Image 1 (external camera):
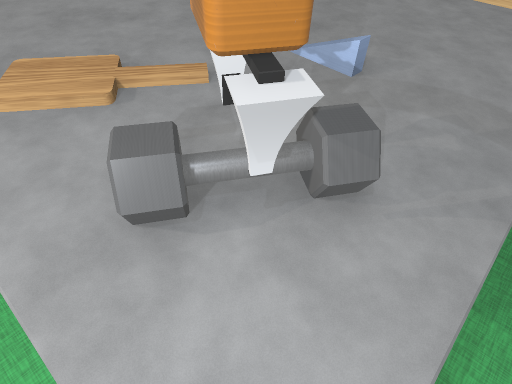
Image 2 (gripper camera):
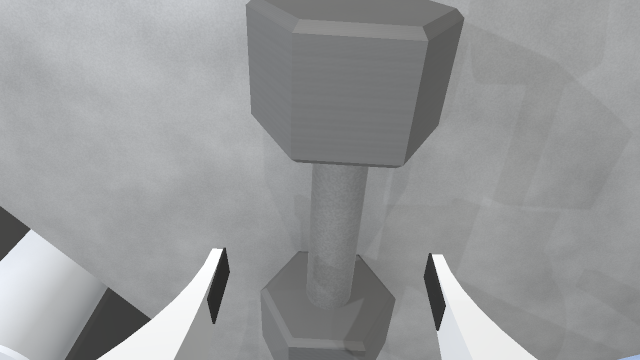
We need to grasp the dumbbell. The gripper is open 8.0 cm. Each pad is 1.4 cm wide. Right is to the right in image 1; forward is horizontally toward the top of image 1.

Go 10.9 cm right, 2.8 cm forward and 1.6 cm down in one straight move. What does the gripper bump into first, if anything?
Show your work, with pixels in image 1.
Path of the gripper's tip: [244, 133] to [379, 133]
Height above the table: 6.3 cm to 4.6 cm
Nothing is in the way.
Answer: Nothing
